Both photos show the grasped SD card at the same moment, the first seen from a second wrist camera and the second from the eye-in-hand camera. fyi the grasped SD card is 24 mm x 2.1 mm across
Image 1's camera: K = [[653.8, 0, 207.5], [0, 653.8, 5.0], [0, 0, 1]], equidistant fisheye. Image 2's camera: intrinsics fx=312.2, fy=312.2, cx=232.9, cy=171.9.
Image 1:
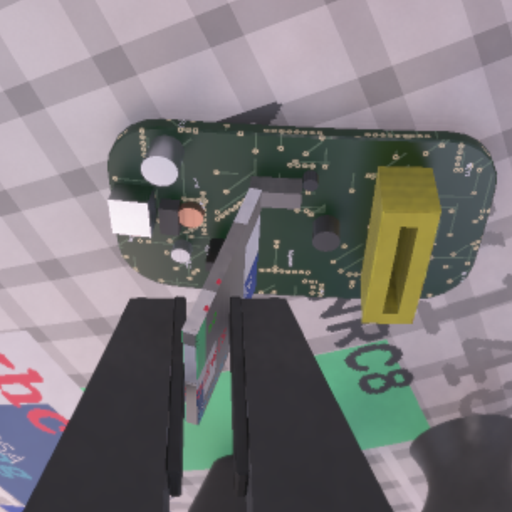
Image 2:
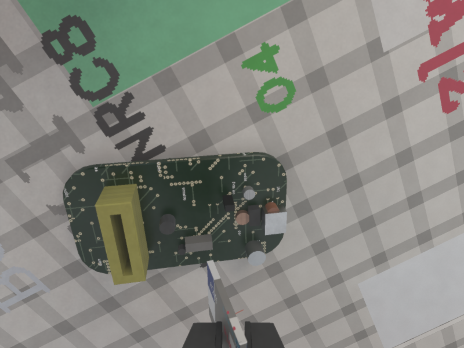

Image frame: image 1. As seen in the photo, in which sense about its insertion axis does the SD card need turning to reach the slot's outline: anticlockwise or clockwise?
anticlockwise
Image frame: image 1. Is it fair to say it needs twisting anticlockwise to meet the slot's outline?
Yes
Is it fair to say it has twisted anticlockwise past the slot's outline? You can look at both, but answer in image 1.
No
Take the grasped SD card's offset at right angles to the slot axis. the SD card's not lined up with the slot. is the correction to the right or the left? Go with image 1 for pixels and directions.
to the right
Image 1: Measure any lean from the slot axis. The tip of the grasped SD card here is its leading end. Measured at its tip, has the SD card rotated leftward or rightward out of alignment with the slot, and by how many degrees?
Rightward, 9.9°
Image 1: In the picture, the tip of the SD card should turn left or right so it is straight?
left
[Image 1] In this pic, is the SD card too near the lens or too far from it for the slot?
Too near
